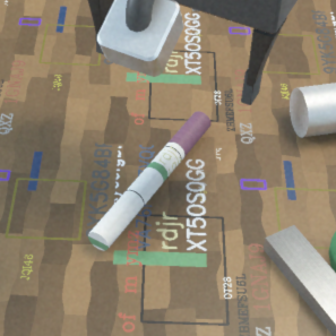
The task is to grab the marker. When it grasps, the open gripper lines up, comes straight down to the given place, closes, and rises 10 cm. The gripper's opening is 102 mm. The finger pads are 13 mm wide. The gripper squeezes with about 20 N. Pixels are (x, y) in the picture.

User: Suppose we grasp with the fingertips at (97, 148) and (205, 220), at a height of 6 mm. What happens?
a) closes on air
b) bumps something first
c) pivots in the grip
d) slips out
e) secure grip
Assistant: e
